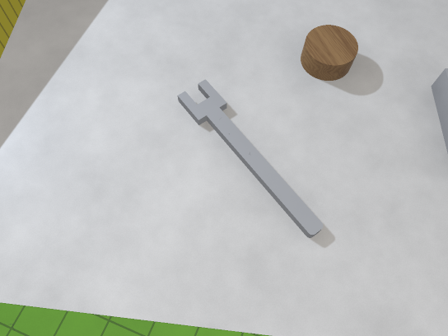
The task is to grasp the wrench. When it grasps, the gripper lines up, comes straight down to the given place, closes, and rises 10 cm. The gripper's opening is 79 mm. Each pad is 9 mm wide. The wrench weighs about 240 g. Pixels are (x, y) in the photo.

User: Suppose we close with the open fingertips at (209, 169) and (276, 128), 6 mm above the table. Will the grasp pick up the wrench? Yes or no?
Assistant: Yes
